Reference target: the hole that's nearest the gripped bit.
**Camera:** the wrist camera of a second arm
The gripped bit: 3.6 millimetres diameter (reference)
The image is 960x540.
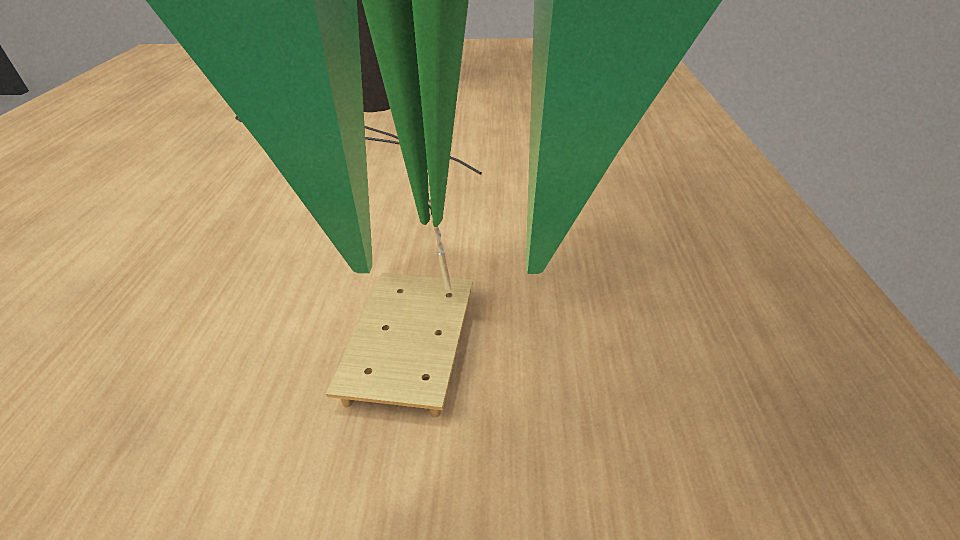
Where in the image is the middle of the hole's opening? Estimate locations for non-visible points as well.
(449, 295)

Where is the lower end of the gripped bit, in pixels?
(448, 288)

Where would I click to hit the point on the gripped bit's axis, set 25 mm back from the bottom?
(441, 252)

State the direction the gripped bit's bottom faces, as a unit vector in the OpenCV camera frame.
[0.11, 0.78, 0.62]

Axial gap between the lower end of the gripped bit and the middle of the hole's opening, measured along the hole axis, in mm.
5.2 mm

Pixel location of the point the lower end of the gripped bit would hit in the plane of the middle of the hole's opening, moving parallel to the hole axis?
(449, 295)

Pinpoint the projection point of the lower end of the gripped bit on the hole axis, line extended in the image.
(448, 288)

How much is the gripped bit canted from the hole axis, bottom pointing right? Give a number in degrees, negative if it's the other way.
5

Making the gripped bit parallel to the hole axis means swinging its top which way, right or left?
Right

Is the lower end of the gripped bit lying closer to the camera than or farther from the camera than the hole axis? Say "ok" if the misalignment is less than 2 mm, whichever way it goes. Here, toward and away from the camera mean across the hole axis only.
ok
